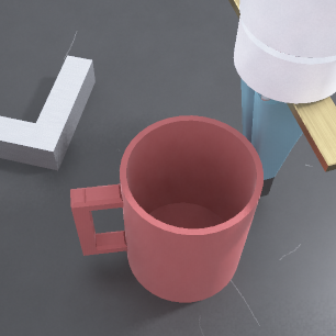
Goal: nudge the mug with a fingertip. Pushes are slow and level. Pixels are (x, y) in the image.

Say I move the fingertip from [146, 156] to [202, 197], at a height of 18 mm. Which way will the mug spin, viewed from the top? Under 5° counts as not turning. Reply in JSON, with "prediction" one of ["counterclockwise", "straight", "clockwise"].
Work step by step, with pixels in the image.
In the image, it goes mostly right.
The center of mass is at [176, 221]. Projected to the push's height, it's at [174, 238].
The push's line passes above the center of mass.
Pushing right, above the center of mass, turns it clockwise.
Answer: {"prediction": "clockwise"}
